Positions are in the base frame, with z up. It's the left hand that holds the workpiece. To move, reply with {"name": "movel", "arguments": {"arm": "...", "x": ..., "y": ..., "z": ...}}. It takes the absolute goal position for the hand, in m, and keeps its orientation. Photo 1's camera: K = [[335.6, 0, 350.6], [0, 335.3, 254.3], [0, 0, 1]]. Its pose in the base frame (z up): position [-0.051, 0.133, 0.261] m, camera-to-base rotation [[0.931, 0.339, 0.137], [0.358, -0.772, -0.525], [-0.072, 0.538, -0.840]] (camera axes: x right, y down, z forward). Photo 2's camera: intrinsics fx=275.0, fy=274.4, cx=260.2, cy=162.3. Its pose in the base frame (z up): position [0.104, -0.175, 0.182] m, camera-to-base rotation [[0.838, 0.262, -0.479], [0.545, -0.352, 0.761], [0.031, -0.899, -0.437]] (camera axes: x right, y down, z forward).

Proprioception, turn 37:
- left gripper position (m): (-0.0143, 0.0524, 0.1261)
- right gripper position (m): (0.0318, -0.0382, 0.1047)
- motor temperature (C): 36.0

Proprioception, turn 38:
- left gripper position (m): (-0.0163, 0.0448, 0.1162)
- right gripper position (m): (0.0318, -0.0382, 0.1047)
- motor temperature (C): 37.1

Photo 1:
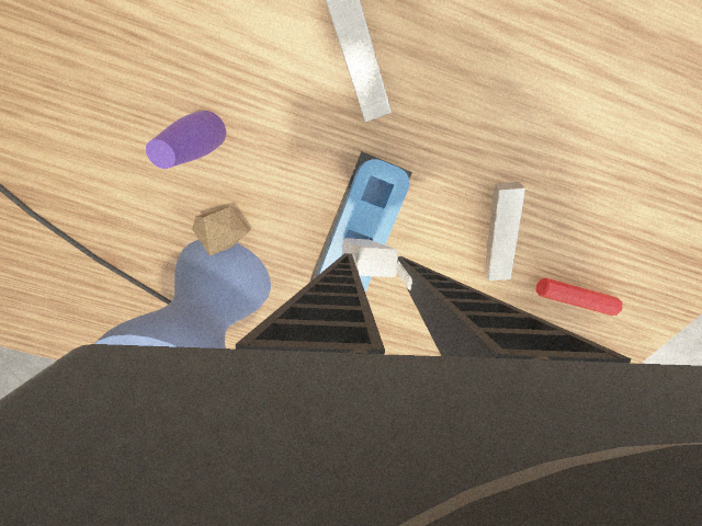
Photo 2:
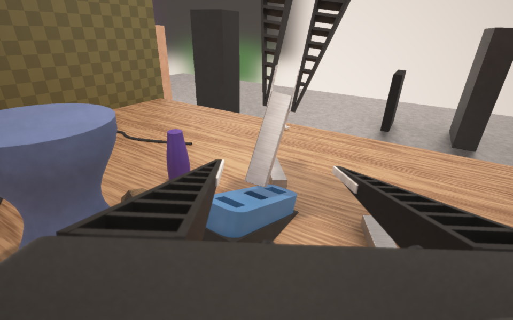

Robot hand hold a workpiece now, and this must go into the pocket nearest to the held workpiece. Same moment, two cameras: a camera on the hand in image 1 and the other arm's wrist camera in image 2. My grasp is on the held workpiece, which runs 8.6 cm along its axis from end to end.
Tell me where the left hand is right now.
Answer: (-0.0163, 0.0448, 0.1162)
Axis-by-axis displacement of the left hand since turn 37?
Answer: (-0.0020, -0.0076, -0.0099)
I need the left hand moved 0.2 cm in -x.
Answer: {"name": "movel", "arguments": {"arm": "left", "x": -0.0183, "y": 0.0448, "z": 0.1162}}
